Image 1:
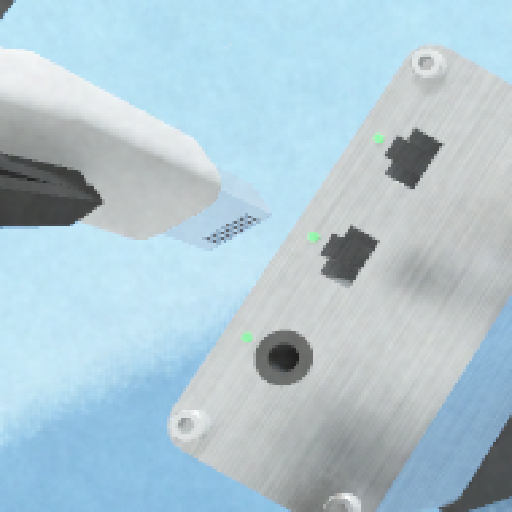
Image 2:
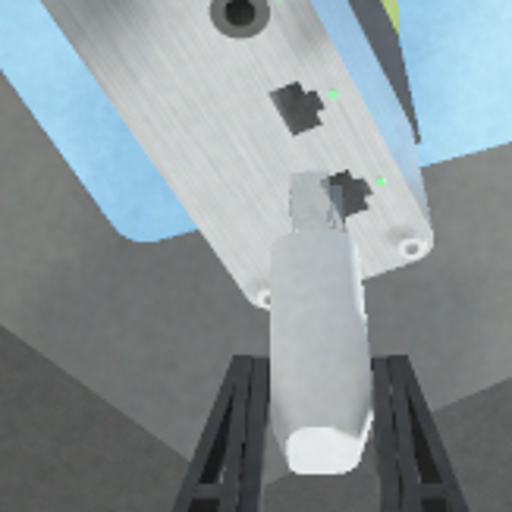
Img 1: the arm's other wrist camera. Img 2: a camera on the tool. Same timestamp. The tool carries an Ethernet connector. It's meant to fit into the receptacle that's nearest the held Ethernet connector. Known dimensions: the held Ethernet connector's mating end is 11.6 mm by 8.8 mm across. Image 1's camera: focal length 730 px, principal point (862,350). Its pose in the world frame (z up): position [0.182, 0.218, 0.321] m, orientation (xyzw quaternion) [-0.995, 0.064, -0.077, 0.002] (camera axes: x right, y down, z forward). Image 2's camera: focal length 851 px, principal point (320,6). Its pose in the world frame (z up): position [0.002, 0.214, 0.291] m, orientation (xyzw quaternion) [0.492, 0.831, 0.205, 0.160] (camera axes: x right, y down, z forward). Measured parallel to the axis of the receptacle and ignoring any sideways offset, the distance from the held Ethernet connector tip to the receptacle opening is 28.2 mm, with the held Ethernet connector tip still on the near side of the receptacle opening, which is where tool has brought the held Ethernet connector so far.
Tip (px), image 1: (231,217)
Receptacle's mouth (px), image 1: (349,257)
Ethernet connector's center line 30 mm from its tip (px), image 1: (67,147)
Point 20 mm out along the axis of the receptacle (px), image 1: (281,236)
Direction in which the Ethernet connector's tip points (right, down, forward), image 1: [-0.12, 0.13, 0.98]
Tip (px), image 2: (310,195)
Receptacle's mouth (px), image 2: (295,109)
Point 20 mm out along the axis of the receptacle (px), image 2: (295,171)
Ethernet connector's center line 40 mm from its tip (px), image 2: (321,411)
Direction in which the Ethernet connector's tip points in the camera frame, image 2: [-0.05, -0.54, 0.84]
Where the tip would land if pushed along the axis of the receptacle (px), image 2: (308,103)
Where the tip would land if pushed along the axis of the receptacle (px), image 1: (337,250)
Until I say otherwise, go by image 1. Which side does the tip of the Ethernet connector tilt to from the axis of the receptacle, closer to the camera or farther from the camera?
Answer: Farther
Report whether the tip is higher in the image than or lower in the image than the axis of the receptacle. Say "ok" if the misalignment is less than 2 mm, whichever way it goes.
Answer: ok
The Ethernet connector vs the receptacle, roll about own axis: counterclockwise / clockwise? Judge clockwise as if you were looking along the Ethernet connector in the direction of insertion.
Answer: Clockwise
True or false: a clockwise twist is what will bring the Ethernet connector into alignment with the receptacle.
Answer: False
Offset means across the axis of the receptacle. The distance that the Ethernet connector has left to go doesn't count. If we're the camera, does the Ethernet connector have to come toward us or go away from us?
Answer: toward us
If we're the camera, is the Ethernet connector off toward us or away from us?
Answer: away from us
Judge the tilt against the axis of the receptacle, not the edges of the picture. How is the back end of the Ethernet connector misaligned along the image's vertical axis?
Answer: Tilted up
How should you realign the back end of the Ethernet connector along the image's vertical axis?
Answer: Tilt it down
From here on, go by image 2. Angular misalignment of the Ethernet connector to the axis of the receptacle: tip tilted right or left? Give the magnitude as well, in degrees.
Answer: Left, 1°
